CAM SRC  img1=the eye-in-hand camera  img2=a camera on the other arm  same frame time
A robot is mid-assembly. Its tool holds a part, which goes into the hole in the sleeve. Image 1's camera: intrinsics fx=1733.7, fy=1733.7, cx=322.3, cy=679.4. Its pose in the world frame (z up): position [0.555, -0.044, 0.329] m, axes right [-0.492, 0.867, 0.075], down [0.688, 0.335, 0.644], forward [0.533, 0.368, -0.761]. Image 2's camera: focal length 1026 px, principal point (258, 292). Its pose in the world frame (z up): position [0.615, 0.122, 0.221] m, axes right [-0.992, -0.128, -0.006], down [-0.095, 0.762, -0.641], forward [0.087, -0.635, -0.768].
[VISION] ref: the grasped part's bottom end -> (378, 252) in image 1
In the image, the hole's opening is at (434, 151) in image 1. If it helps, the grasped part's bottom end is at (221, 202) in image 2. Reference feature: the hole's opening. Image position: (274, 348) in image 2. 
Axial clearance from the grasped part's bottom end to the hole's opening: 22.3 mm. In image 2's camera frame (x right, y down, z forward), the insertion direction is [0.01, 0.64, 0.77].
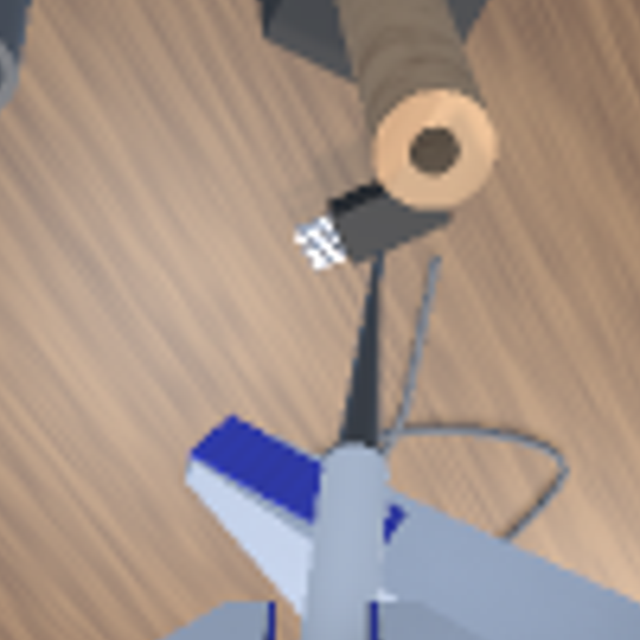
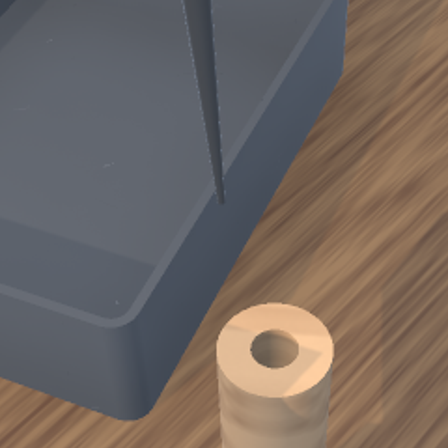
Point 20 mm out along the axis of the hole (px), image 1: (453, 214)
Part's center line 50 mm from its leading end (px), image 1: (355, 469)
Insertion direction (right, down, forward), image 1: [-0.07, -0.64, 0.76]
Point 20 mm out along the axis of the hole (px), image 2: (275, 256)
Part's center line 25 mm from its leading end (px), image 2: (200, 32)
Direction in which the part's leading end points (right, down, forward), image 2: [0.07, 0.74, 0.67]
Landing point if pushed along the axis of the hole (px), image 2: (226, 307)
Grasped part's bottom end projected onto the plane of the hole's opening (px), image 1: (362, 179)
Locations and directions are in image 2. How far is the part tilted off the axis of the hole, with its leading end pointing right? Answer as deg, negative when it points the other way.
3.6
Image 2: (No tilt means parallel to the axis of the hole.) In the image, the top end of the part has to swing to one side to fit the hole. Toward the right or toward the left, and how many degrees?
Toward the right, 3.6°
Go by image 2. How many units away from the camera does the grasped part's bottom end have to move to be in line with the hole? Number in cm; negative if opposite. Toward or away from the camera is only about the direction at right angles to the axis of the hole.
-0.79
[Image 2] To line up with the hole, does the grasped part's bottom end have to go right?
Yes
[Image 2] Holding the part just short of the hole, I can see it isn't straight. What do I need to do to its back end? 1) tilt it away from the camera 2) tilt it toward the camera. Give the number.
2
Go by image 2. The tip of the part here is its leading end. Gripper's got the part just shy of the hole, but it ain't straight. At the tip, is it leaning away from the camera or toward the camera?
Toward
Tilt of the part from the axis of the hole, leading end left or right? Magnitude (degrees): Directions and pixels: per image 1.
Right, 8.4°
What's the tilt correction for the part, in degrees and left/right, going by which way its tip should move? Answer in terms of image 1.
8.4° left
